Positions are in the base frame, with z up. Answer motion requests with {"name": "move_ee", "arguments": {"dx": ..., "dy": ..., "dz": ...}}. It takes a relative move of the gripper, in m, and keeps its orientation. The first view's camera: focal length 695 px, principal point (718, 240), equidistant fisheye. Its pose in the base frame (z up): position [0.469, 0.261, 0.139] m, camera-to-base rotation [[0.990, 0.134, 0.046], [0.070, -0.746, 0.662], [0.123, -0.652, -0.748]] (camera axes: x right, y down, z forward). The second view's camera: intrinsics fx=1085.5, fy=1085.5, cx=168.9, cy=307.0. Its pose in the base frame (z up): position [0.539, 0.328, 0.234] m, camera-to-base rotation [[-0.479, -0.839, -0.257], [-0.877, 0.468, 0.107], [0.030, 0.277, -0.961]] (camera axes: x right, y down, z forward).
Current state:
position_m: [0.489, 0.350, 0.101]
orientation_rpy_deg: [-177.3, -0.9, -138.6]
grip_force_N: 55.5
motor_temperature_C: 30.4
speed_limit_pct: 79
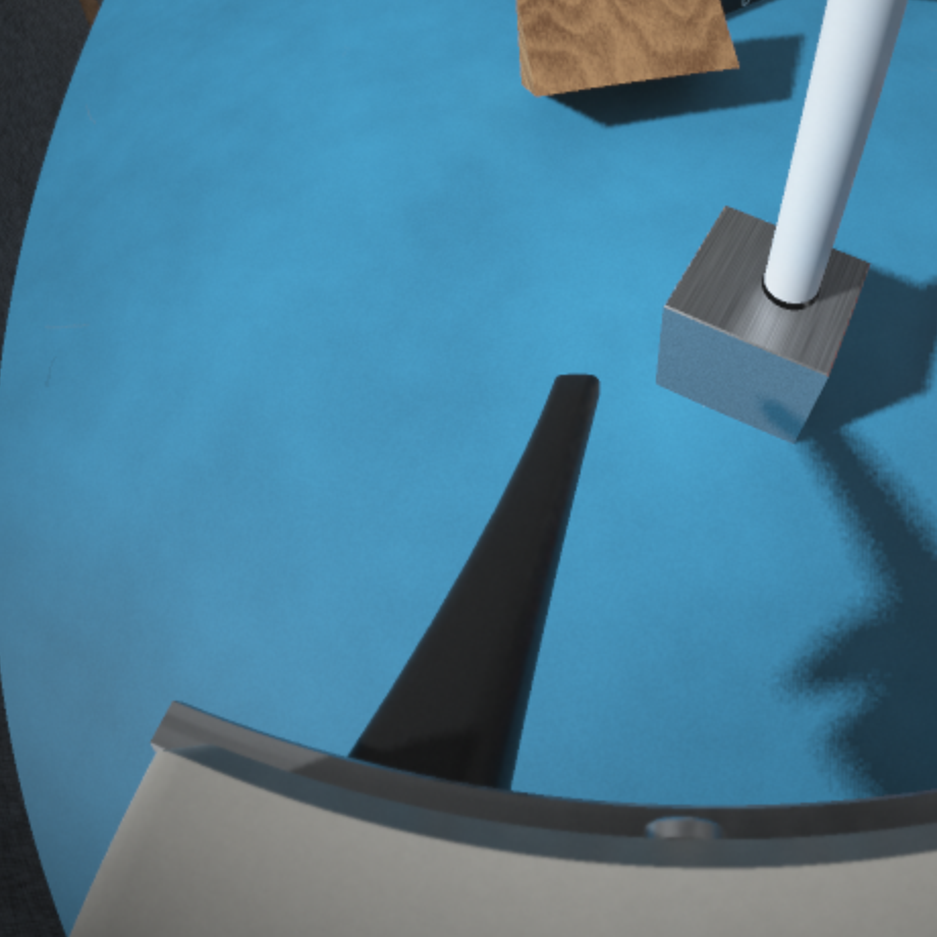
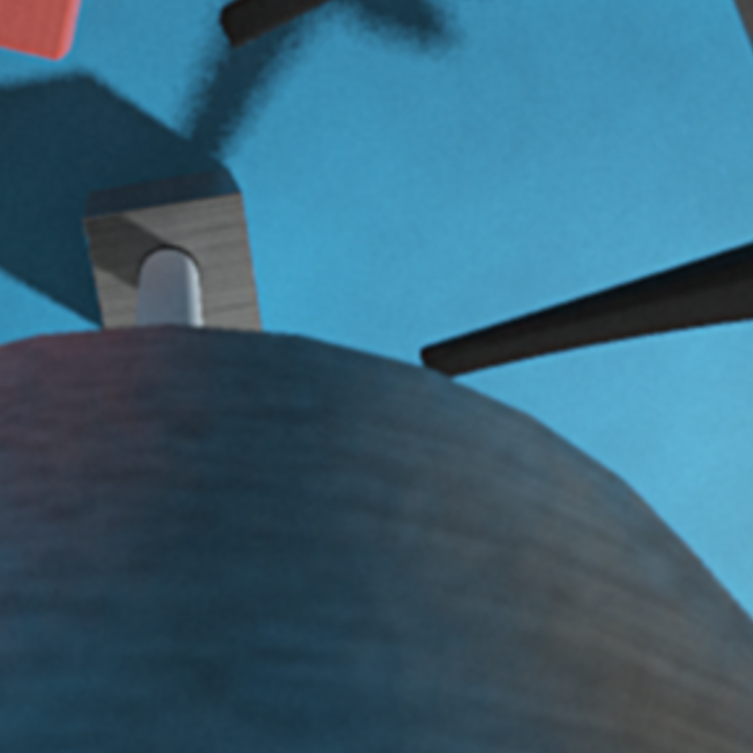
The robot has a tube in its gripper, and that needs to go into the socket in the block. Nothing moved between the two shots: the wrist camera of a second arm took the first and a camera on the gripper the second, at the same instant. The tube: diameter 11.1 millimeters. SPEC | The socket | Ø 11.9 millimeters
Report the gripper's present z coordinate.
0.101
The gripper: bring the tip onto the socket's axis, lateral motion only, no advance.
{"name": "move_ee", "arguments": {"dx": 0.000, "dy": 0.000, "dz": 0.000}}
